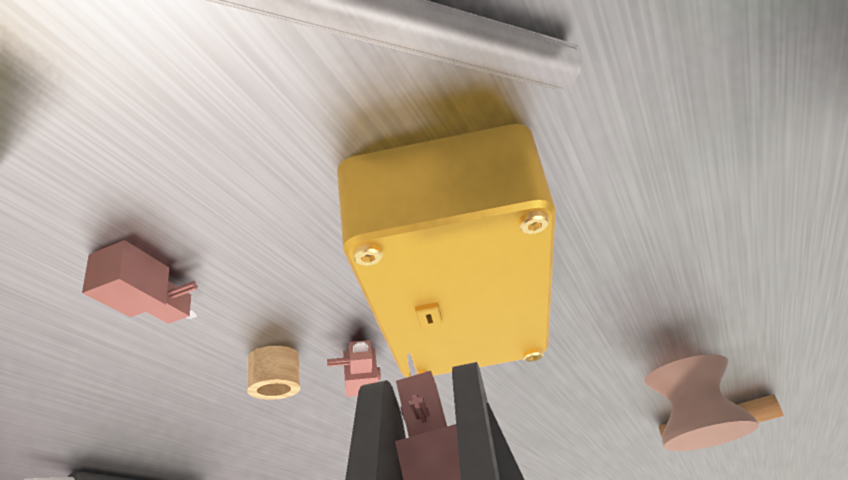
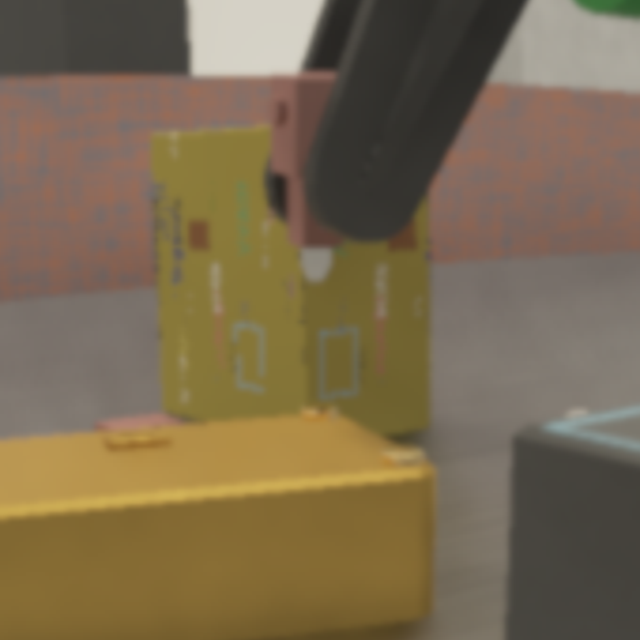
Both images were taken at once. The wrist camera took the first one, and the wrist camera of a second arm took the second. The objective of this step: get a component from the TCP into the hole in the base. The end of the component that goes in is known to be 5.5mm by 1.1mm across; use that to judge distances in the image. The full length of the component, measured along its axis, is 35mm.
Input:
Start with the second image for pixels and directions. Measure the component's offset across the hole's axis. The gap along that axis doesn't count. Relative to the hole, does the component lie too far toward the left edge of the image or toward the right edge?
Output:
It lies too far toward the right edge.
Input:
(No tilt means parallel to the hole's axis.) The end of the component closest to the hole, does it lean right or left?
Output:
It leans left.
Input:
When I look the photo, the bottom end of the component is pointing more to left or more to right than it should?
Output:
left
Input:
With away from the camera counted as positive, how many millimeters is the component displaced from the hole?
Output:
12.2 mm
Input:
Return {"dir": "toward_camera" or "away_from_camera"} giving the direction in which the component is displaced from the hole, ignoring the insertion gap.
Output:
{"dir": "away_from_camera"}
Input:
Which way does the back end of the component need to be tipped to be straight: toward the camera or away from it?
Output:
The back end needs to be tipped away from the camera.
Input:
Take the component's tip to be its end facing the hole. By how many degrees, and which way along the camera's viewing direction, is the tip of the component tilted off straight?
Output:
5.6° away from the camera
